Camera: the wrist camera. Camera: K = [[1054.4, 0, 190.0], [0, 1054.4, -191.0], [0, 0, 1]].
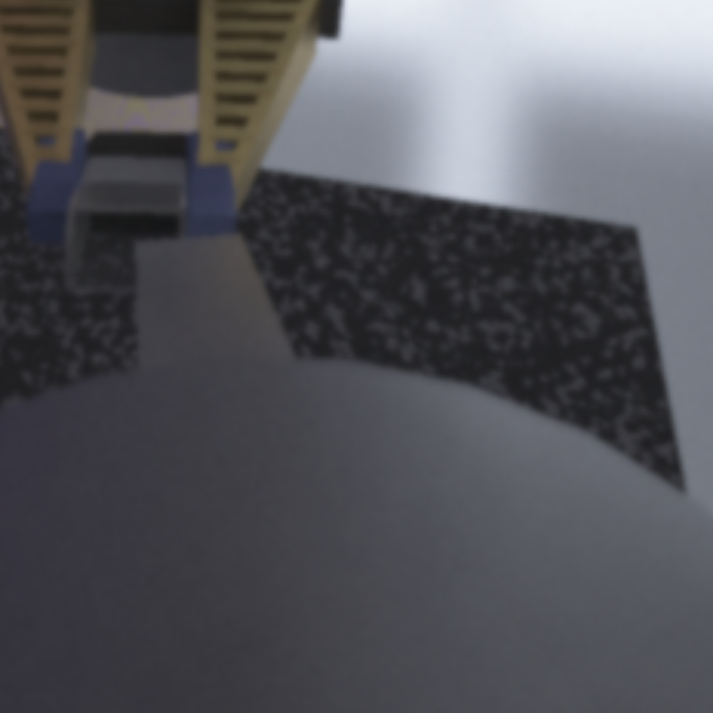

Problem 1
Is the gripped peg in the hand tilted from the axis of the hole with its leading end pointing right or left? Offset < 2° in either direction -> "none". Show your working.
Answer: Leading end at (190,273)
30 mm back along its center line: (201,327)
If it were straight, that would be at (189,344)
The difference has a component of 10.5 px right
At about 6.71 px/mm, that's 10.5 / 6.71 = 1.6 mm
Its tail end leans asin(1.6 / 30) = 3° that way, so its leading end points left
Final answer: Left

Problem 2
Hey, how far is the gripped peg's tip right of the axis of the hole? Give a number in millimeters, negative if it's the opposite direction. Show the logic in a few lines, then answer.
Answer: Leading end at (190,273), hole at (125,249)
Gap along the axis ≈ 10.2 mm
Pushed straight in, it lands at (190,254)
Its miss has a component of 64.7 px right
Scale that way ≈ 5.35 px/mm
Offset = 64.7 / 5.35 = 12.1 mm
Final answer: 12.1

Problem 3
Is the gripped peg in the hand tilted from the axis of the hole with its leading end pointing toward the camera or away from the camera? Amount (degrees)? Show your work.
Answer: If it were straight, the gripped peg would be seen about 19° from end-on
It's seen about 15° from end-on
Its tail end leans 19 - 15 = 4° toward the camera, so its leading end points away from the camera
Final answer: Away, 4°

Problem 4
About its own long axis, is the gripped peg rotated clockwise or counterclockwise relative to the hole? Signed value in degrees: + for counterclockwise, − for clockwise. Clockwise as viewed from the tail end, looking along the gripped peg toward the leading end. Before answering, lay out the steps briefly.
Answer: Across its leading end, its midline runs from (143,277) to (235,269)
Matched to the hole, that would run from (143,273) to (235,273)
So it's rolled about 5° counterclockwise
Final answer: 5

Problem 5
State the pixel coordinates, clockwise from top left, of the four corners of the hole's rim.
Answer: (73,210), (179,213), (177,288), (71,285)

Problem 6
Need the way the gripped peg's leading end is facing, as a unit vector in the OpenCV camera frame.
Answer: [-0.06, 0.16, 0.98]
